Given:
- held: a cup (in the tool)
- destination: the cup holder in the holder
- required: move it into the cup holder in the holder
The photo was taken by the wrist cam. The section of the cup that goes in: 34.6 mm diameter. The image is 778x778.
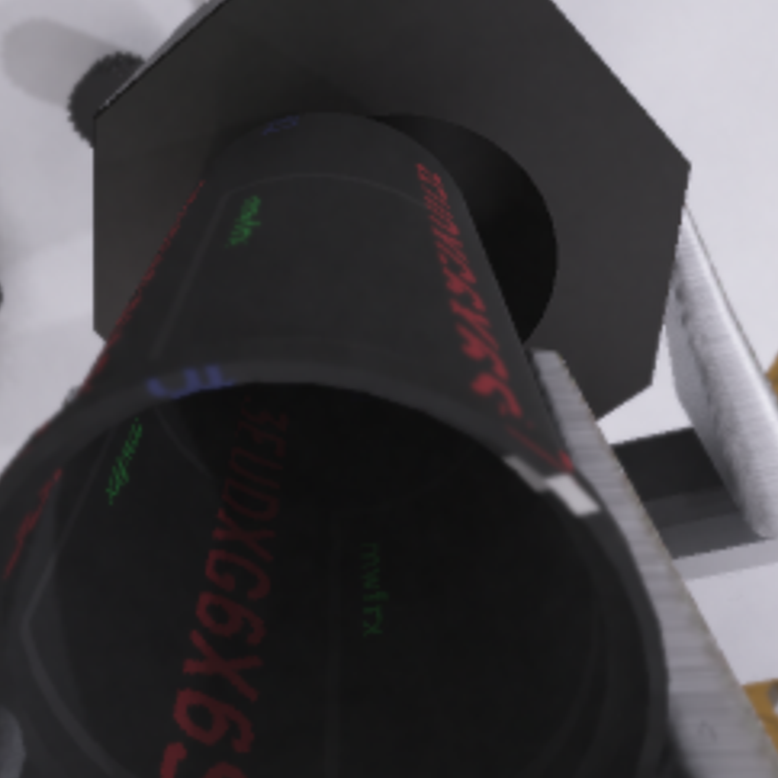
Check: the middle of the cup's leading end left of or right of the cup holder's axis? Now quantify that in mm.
8.6 mm left
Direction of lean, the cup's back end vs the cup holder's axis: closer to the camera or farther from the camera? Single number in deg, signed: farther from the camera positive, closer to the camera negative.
-2
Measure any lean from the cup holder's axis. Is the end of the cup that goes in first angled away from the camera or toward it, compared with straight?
away
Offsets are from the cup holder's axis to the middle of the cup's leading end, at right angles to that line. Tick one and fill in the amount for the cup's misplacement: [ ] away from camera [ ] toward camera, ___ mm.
Toward camera, 2.7 mm
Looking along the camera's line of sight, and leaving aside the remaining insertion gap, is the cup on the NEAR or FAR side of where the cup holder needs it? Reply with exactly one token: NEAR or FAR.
NEAR
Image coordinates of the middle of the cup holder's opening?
(399, 260)
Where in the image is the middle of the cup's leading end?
(326, 254)
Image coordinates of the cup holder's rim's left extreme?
(246, 260)
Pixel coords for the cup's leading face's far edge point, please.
(330, 386)
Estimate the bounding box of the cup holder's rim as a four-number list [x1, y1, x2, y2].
[246, 114, 556, 394]
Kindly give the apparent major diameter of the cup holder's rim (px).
311
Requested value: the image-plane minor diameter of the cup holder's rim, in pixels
280
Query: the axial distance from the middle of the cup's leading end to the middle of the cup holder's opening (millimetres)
3.4
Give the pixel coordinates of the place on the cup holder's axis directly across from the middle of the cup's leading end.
(400, 275)
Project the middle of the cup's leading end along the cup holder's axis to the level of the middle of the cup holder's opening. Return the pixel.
(327, 240)
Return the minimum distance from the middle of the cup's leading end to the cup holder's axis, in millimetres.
9.0
